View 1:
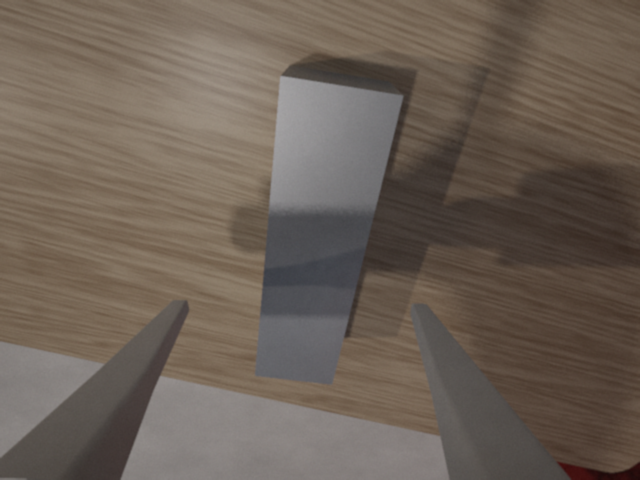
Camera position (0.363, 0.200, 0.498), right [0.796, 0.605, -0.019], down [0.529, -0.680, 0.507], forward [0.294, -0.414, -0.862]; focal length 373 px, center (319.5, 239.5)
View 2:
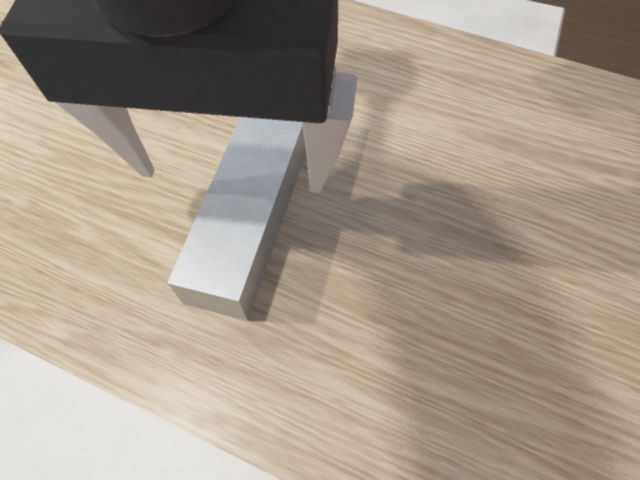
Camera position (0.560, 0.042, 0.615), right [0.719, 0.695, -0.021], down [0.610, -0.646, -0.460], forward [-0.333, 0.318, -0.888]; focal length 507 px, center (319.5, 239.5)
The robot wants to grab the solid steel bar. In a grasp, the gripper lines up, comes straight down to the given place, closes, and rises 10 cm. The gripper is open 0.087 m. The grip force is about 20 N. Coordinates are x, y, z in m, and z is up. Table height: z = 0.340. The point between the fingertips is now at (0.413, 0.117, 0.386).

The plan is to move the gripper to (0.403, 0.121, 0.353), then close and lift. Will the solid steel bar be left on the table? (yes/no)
no

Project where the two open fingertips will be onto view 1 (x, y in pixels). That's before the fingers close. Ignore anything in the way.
(196, 240) and (387, 243)

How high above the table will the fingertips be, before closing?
0.013 m
